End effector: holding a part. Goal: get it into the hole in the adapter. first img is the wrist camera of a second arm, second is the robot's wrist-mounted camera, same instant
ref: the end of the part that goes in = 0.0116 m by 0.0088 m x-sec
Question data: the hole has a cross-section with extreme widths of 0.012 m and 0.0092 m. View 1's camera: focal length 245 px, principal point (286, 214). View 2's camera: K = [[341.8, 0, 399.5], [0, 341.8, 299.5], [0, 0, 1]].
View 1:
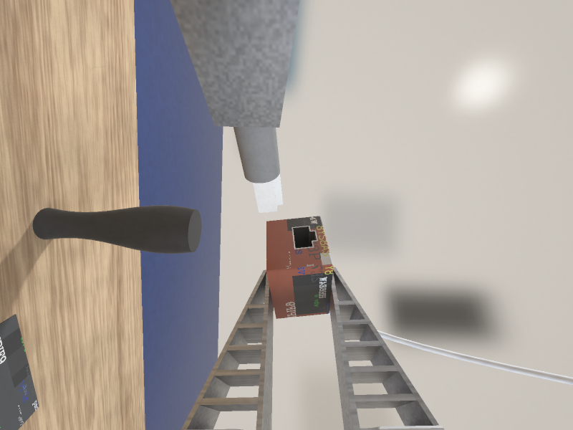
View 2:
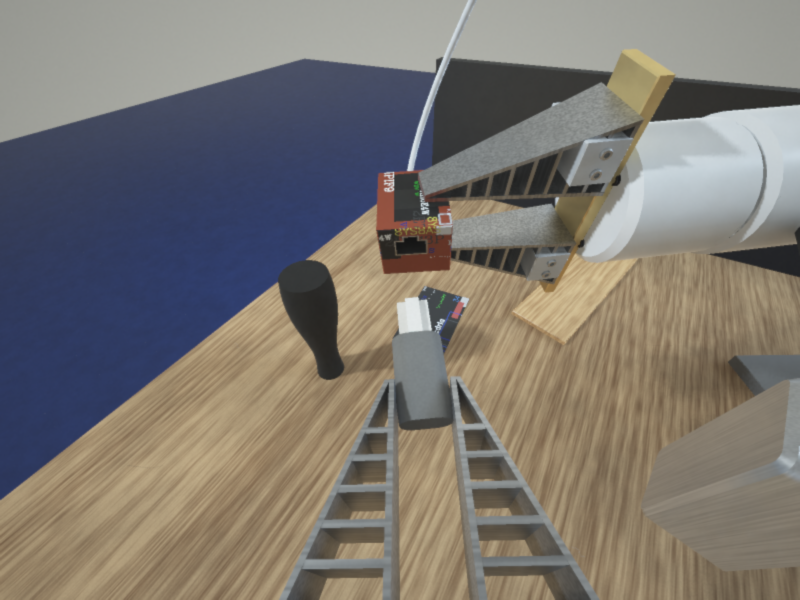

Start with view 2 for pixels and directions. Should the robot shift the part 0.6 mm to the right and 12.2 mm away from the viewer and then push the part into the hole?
Not yet. That move goes the wrong way. Tilt the part's tail end 4 degrees to the left, pivoting on its tip. Move the part 0.6 mm to the right and 12.2 mm toward the viewer. Then push it straight in.
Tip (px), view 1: (268, 202)
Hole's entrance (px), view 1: (302, 236)
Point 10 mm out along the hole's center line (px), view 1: (301, 219)
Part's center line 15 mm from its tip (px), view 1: (262, 168)
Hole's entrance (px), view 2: (411, 247)
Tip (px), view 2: (412, 305)
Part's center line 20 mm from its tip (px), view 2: (417, 351)
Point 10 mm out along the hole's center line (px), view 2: (412, 266)
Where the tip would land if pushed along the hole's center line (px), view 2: (410, 268)
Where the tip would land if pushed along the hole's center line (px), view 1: (273, 238)
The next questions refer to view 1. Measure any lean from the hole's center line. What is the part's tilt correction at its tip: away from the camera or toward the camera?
The tip needs 4° toward the camera.
